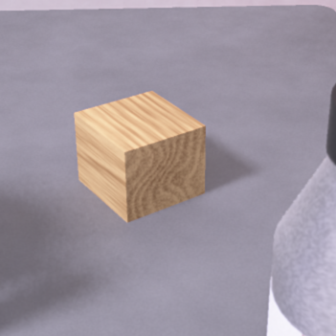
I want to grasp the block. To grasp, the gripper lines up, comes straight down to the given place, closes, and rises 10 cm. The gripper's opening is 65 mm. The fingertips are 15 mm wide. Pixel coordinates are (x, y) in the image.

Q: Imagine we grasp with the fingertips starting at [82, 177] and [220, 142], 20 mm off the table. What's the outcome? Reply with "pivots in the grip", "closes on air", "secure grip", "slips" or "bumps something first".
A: secure grip
